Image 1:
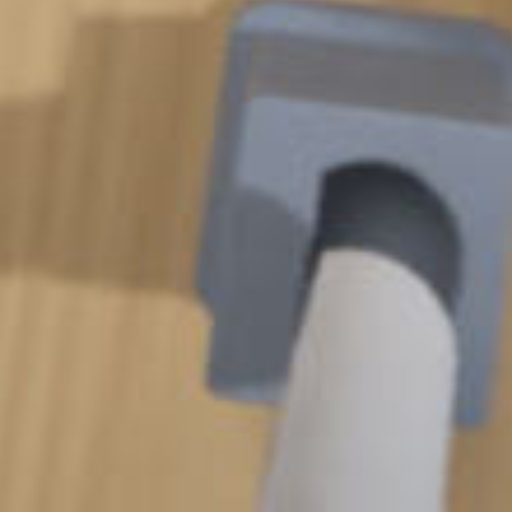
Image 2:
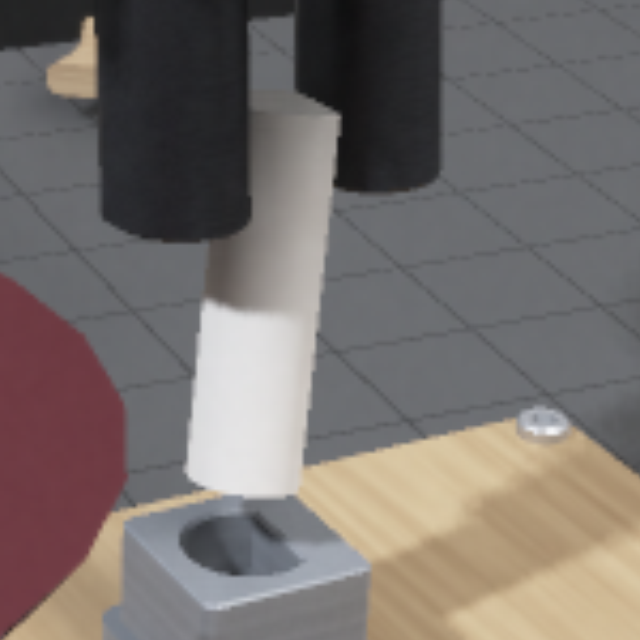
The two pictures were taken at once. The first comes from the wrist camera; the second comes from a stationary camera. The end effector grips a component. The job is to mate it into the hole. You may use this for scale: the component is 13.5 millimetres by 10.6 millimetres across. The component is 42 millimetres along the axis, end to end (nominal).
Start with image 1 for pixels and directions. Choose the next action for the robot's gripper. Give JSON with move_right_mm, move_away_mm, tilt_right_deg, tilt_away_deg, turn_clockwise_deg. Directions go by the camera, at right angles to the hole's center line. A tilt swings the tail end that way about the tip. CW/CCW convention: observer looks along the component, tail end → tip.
{"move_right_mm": 0.8, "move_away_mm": -1.4, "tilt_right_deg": 9, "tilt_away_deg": -7, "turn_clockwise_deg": -8}
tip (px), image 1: (355, 349)
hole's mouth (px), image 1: (365, 264)
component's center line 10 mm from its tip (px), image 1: (330, 474)
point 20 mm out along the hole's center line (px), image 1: (371, 461)
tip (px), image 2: (247, 476)
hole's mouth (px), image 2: (246, 542)
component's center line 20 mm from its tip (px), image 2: (265, 300)
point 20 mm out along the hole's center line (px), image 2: (254, 380)
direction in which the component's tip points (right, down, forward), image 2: [-0.10, 0.95, 0.28]
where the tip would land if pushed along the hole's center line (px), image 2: (244, 534)
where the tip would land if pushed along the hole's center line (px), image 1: (354, 285)
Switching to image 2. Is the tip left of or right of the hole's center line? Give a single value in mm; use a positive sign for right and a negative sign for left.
-0.2
